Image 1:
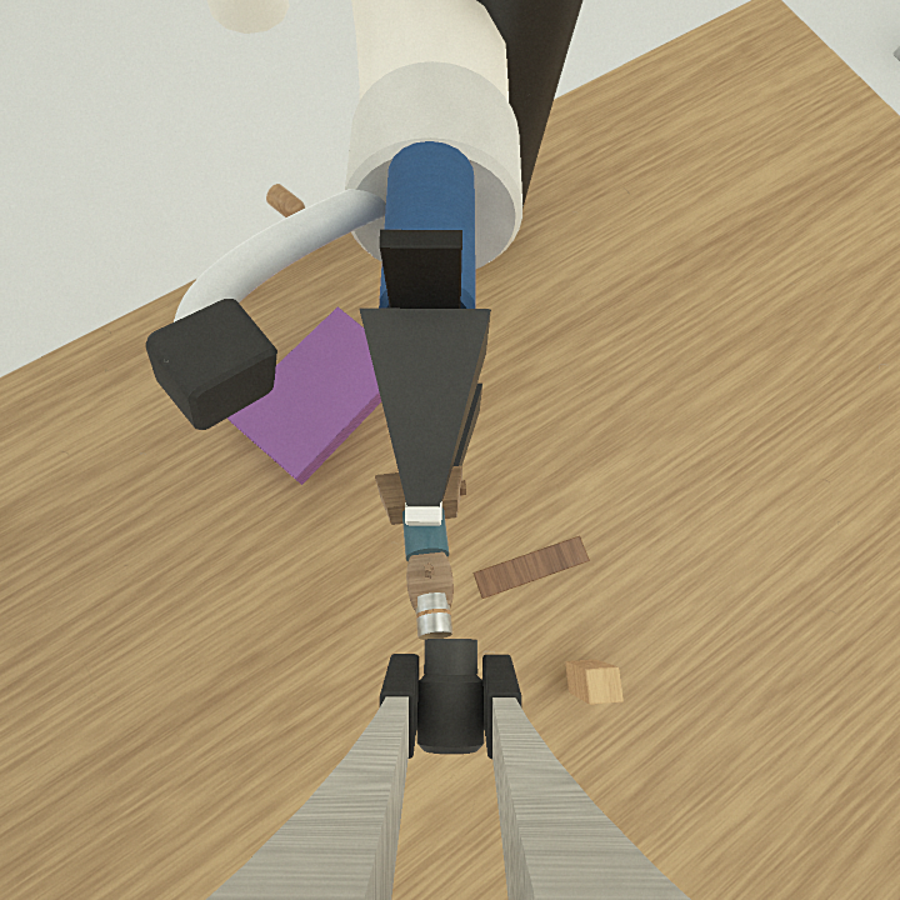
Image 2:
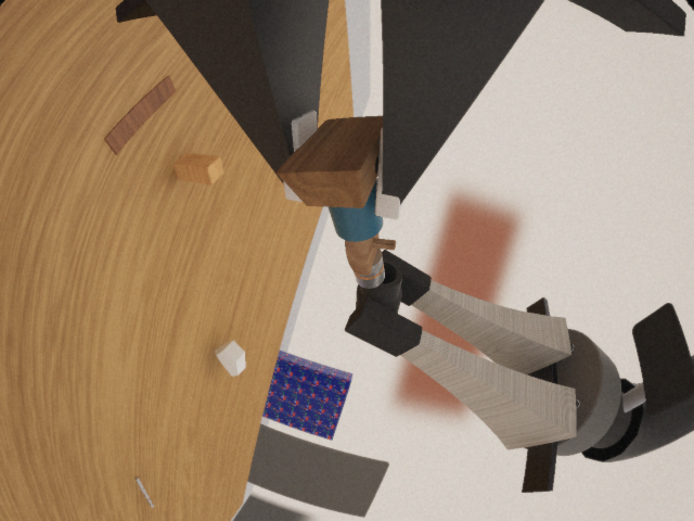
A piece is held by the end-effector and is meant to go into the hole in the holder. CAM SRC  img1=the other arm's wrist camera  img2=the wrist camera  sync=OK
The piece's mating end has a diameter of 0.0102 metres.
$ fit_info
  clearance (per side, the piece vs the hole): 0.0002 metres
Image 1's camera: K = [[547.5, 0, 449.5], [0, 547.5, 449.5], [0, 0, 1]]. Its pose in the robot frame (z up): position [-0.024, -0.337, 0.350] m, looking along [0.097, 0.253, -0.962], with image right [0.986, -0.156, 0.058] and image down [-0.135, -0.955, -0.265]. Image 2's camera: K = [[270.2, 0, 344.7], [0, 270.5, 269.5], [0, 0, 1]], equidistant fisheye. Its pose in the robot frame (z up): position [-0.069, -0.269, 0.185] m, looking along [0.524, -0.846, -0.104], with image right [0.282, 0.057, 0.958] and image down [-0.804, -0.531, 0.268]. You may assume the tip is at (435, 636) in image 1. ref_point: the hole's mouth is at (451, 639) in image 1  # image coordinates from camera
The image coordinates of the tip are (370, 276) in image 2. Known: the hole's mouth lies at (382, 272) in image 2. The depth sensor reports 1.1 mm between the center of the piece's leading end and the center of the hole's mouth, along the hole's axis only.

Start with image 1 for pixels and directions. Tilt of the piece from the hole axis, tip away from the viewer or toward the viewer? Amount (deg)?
Toward, 10°
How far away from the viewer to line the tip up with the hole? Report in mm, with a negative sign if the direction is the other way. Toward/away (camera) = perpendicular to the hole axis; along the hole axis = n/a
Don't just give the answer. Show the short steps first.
Image 1: tip at (435, 636), hole at (451, 639)
Image 2: tip at (370, 276), hole at (382, 272)
Let g be the gap along the axis, d the offset away from image 1's camera, and s the offset to the right in image 1
s ≈ -4.4 mm
In image 1 it looks 1.0 mm out along the axis: 1.0 g - 0.04 d = 1.0
In image 2 it looks -3.9 mm across the axis (right is positive): -0.99 d + 0.12 s = -3.9
Solving: g = 1.1 mm, d = 3.4 mm
=> -3.4
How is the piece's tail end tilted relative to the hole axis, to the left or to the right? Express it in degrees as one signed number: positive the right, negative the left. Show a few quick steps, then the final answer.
Tip at (435, 636)
30 mm back along its center line: (425, 538)
If it were straight, that would be at (437, 532)
The difference has a component of 11.5 px to the left
At about 3.21 px/mm, that's 11.5 / 3.21 = 3.6 mm
Its tail end leans asin(3.6 / 30) = 7° that way, so its tip points to the right
=> -7
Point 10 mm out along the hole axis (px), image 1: (451, 602)
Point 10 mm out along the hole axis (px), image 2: (385, 251)
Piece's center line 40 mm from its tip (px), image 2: (347, 175)
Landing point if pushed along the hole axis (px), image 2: (370, 279)
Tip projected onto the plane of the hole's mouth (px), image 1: (435, 640)
